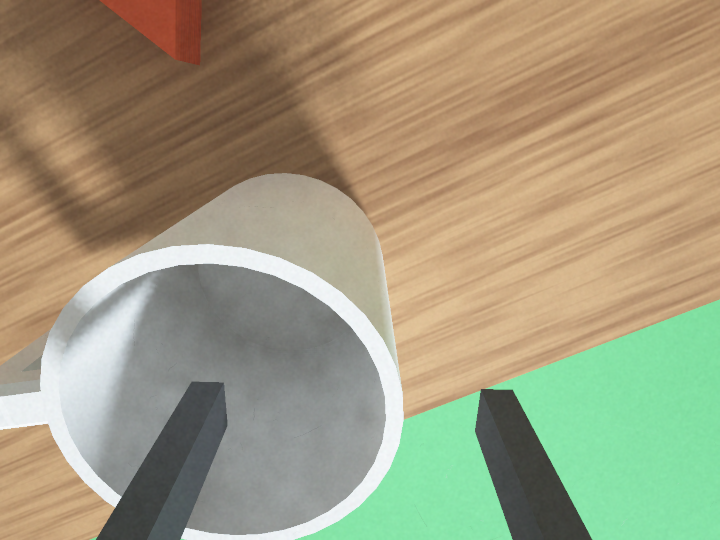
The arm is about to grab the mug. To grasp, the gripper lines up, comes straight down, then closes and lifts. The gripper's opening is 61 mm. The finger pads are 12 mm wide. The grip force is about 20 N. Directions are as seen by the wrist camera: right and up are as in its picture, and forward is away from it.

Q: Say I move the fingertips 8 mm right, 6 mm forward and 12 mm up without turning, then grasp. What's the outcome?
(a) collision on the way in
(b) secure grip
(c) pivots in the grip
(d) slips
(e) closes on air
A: b

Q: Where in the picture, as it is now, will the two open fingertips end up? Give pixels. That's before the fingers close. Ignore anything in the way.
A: [266, 350] and [504, 356]

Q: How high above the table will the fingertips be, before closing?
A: 58 mm
